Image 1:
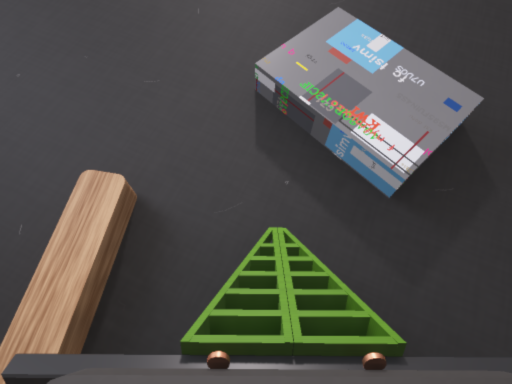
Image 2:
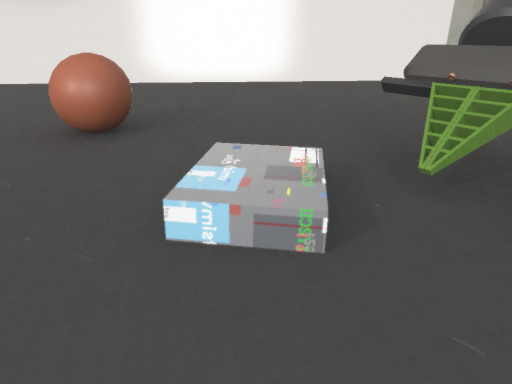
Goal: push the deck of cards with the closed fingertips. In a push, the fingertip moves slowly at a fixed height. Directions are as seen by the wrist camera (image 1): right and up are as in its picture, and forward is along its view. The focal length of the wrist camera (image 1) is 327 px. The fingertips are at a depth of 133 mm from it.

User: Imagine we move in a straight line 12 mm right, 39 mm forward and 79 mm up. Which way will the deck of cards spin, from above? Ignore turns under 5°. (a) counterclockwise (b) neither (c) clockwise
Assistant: c

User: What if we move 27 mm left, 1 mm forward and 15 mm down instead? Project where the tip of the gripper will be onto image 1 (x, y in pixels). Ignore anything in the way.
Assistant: [209, 268]
